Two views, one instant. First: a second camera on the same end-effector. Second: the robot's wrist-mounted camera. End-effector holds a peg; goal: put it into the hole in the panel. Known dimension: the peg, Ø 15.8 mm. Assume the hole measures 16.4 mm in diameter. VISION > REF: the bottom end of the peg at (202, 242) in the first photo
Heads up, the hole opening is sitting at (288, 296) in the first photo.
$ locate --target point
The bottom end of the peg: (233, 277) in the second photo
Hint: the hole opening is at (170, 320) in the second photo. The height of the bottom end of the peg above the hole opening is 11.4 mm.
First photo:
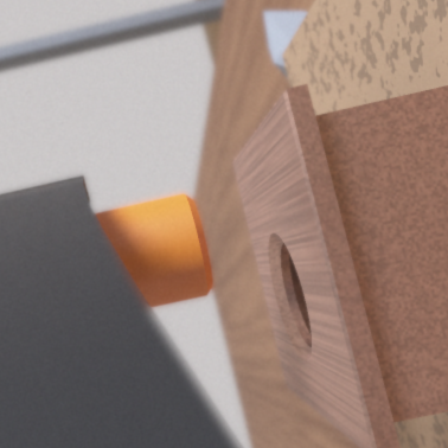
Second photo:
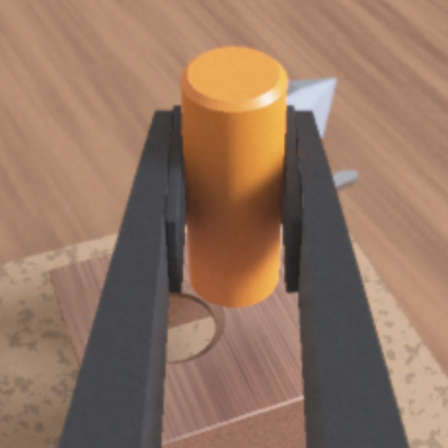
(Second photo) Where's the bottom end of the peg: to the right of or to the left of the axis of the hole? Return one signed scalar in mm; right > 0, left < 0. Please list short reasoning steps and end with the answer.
Tip at (233, 277), hole at (170, 320)
Gap along the axis ≈ 11.4 mm
Pushed straight in, it lands at (233, 319)
Its miss has a component of 62.8 px right
Scale that way ≈ 5.46 px/mm
Offset = 62.8 / 5.46 = 11.5 mm
So: 11.5

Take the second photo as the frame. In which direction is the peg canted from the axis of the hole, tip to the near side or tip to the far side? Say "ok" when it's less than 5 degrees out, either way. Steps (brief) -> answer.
If it were straight, the peg would be seen about 42° from end-on
It's seen about 43° from end-on
Its back end leans 43 - 42 = 1° to the far side, so its tip points to the near side
So: ok

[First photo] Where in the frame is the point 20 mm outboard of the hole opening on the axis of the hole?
(161, 323)

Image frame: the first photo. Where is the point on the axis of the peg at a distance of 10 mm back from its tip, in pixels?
(136, 257)

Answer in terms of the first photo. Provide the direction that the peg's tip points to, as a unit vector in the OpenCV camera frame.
[0.98, -0.22, -0.05]

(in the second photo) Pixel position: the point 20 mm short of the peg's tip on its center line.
(233, 193)

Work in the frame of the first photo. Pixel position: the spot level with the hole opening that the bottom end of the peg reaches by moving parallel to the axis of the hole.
(277, 226)
